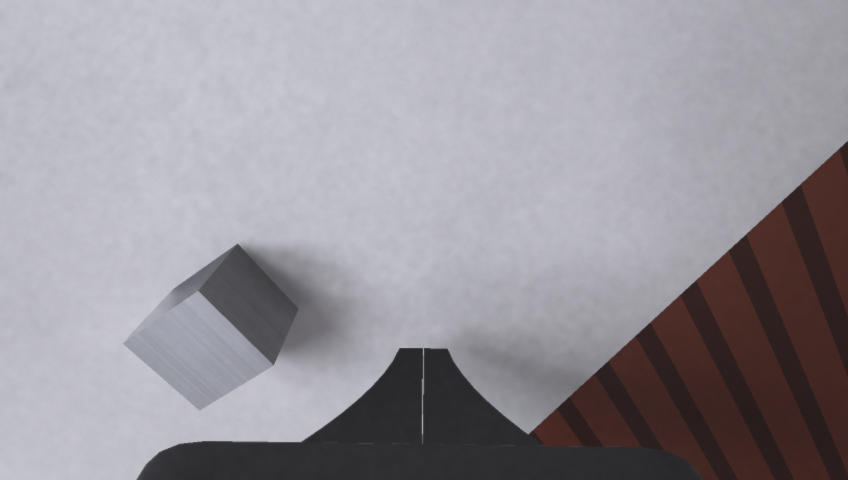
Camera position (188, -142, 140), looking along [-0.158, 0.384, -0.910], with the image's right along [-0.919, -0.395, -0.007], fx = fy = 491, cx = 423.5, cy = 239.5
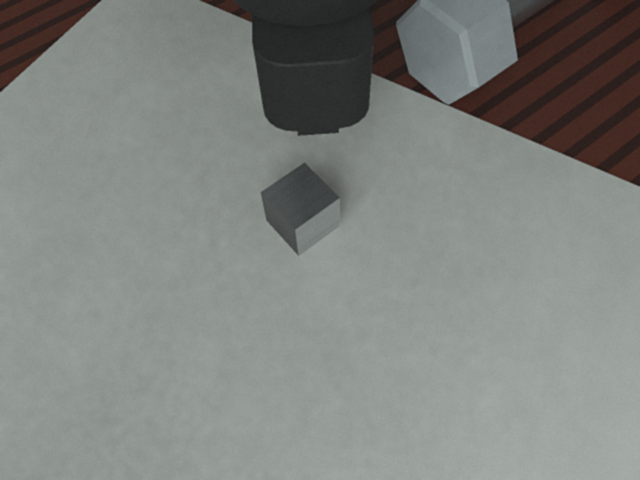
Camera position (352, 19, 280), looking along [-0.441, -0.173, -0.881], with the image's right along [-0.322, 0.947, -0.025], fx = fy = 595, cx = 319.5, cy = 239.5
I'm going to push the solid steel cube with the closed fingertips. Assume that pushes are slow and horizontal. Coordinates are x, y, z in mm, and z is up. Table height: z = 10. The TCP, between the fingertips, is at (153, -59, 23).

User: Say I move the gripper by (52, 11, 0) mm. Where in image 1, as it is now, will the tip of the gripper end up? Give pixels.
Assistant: (241, 325)

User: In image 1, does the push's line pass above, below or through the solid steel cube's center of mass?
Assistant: Through it

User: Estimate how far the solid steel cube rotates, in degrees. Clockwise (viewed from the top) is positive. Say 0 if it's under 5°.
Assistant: 0

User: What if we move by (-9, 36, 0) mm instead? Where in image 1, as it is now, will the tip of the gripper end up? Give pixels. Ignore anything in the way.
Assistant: (404, 446)

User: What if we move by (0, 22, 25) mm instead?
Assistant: (391, 477)
